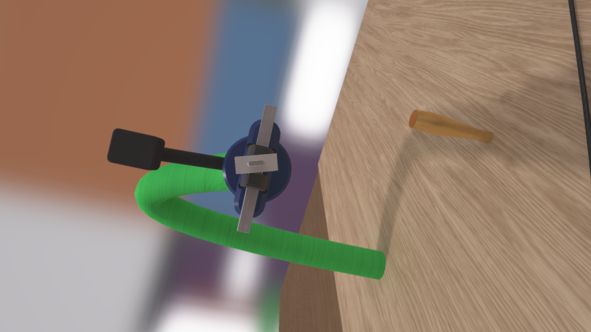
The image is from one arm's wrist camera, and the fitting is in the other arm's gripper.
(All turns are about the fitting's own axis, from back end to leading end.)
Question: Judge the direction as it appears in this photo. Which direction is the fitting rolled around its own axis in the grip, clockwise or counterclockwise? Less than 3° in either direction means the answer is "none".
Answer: counterclockwise
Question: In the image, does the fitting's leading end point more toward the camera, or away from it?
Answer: toward
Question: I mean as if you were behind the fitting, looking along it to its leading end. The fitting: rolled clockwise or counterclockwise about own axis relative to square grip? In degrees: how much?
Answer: clockwise, 17.3°
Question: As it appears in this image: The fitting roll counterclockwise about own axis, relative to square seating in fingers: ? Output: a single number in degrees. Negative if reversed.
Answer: 17.3
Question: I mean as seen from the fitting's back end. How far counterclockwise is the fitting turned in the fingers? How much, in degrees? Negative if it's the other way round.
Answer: -17.3
